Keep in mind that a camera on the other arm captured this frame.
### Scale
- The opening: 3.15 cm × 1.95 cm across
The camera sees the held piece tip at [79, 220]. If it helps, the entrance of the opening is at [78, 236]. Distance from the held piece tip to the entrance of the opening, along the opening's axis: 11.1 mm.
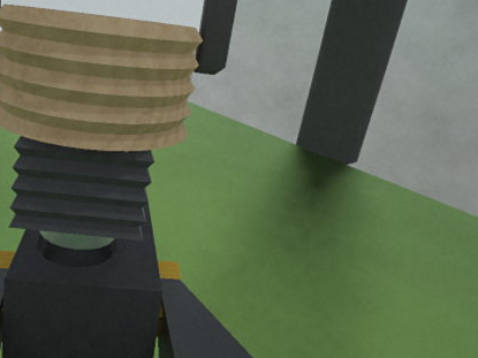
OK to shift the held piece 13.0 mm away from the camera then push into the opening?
Yes. It's already straight, so go ahead.
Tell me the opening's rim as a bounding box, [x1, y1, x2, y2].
[40, 212, 112, 264]
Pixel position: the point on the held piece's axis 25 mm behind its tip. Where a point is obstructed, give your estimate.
[89, 124]
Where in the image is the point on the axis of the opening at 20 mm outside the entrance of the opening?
[83, 170]
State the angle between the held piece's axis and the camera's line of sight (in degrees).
64 deg
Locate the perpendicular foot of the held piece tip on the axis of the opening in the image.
[81, 200]
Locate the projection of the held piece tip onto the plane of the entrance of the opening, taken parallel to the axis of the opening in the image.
[76, 259]
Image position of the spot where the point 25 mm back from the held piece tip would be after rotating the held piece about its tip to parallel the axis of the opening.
[86, 124]
